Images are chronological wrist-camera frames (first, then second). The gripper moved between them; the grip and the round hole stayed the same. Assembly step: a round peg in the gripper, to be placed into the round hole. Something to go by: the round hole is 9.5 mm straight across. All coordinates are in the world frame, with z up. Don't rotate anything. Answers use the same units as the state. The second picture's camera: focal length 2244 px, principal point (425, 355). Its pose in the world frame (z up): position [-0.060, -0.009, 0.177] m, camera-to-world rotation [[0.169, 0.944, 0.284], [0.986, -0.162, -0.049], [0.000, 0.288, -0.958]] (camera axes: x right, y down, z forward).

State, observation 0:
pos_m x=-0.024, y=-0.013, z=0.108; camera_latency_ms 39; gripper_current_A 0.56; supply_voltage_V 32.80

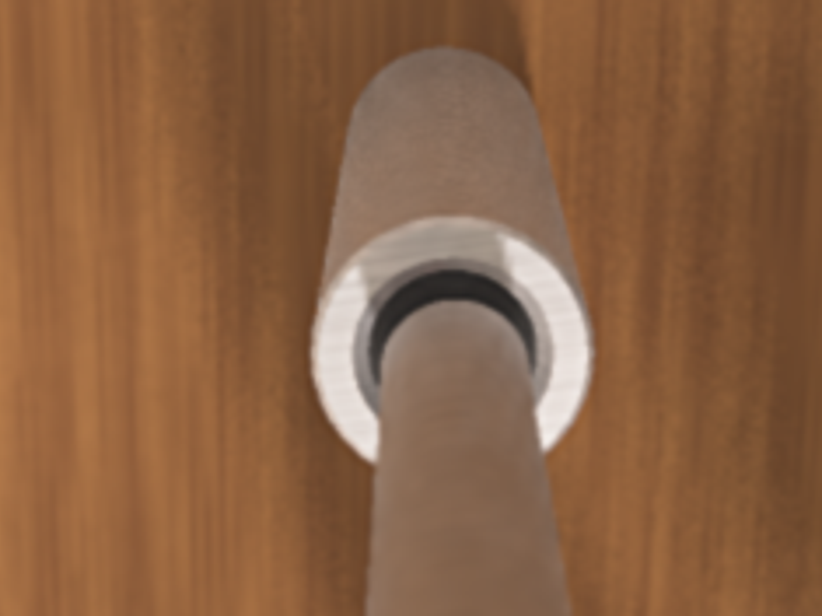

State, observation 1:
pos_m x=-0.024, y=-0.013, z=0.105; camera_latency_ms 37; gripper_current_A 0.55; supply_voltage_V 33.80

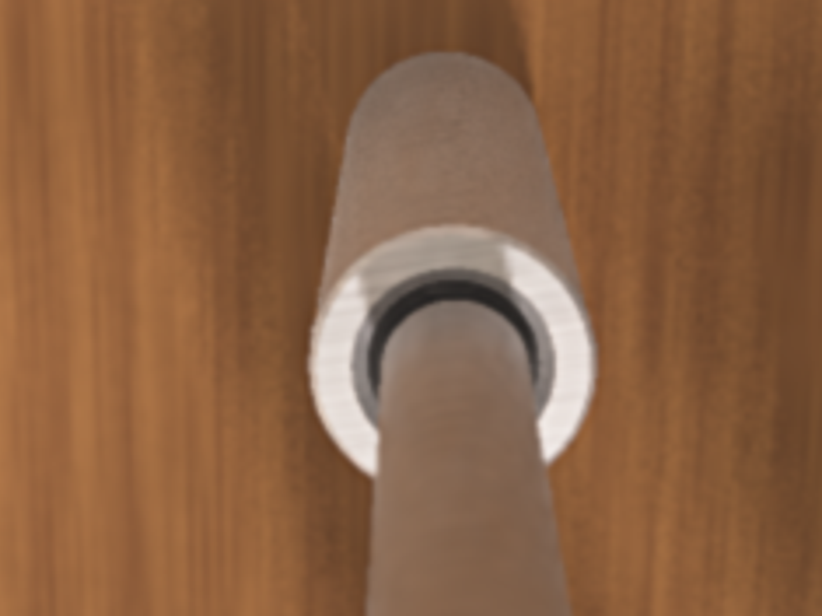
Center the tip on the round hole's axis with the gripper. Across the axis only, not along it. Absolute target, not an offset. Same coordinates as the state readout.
x=-0.024, y=-0.013, z=0.105

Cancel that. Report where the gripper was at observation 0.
x=-0.024, y=-0.013, z=0.108

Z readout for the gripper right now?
0.105
